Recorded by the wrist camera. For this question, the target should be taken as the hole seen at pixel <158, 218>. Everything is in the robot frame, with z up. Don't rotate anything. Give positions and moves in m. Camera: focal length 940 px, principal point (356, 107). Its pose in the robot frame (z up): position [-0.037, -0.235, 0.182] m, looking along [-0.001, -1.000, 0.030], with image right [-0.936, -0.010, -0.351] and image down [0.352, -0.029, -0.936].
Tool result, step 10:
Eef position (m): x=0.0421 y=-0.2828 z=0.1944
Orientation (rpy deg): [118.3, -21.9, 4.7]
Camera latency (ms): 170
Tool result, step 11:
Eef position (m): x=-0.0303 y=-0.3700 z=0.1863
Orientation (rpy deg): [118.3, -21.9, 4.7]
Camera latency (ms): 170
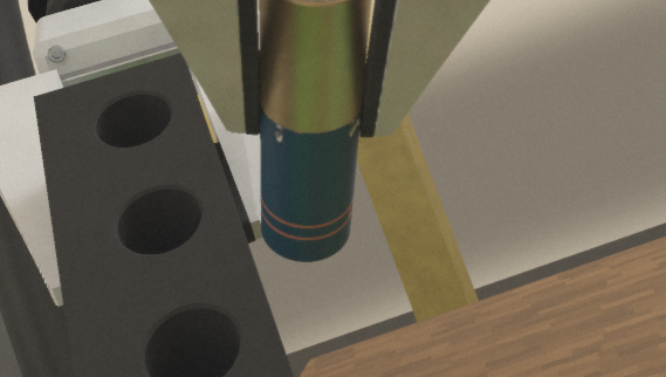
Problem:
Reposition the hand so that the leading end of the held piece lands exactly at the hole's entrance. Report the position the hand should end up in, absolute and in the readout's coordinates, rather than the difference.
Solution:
x=-0.0049 y=-0.3863 z=0.1958

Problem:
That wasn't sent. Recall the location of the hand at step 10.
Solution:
x=0.0421 y=-0.2828 z=0.1944
